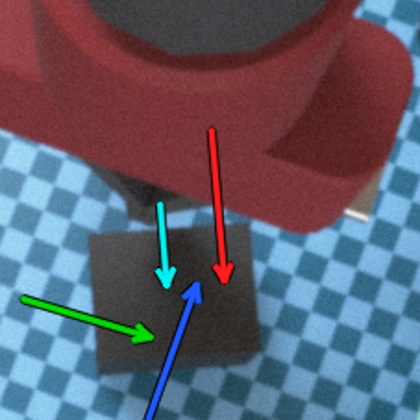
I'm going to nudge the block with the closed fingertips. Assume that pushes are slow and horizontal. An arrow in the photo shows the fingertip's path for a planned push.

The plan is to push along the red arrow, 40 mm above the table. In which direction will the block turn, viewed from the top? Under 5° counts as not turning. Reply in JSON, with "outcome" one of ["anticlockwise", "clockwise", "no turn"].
{"outcome": "clockwise"}
